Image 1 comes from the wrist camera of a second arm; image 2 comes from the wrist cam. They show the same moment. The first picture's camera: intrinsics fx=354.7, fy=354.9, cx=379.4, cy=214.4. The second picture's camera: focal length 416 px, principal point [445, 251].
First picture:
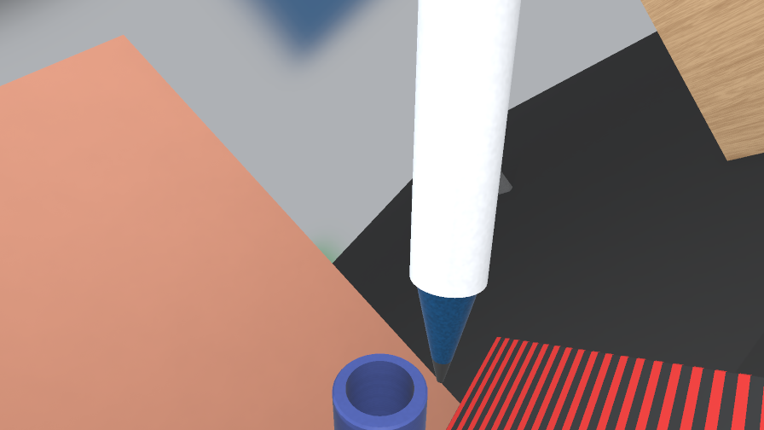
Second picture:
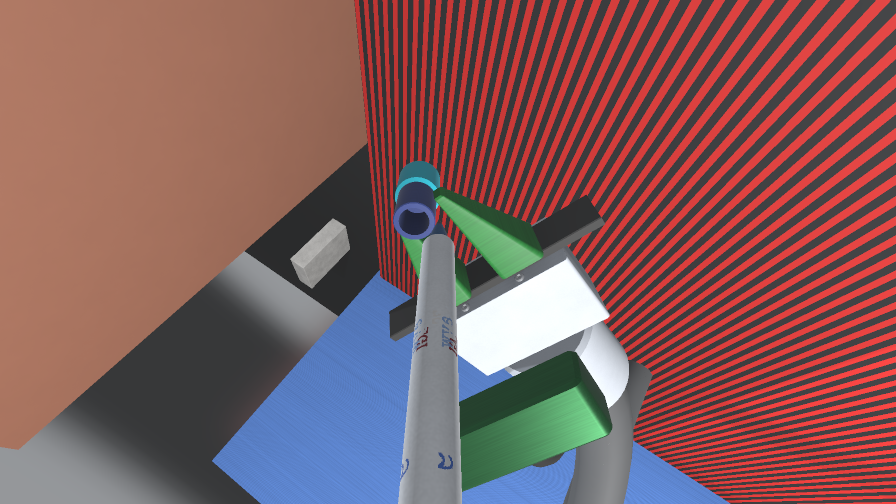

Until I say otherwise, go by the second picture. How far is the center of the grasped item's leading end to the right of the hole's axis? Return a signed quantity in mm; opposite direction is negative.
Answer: 10.5

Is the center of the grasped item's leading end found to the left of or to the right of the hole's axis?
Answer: right

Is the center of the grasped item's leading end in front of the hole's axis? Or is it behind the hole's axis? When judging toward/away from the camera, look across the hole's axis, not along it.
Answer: in front
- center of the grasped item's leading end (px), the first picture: [440, 380]
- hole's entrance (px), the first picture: [379, 386]
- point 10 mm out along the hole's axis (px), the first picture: [379, 343]
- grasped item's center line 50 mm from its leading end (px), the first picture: [462, 75]
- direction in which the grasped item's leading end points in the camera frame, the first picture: [0.00, 0.94, 0.35]
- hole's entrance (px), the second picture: [414, 221]
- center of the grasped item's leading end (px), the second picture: [439, 221]
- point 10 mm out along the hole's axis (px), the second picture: [412, 233]
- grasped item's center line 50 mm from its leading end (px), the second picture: [436, 297]
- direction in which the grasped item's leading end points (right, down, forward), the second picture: [0.00, -0.53, 0.85]
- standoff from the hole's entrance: 5.3 mm
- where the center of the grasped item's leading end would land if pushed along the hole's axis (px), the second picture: [439, 215]
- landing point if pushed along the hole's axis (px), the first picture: [438, 403]

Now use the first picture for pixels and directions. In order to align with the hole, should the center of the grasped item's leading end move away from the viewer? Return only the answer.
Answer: yes

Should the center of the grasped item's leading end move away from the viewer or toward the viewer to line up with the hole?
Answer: away

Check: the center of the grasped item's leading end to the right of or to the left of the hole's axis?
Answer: right

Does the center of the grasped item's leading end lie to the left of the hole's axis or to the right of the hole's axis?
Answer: right
